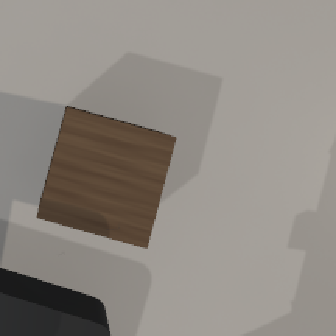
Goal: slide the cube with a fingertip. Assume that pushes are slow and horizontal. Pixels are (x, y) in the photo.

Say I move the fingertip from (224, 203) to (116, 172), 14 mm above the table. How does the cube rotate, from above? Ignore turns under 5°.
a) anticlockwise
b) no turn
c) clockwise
b
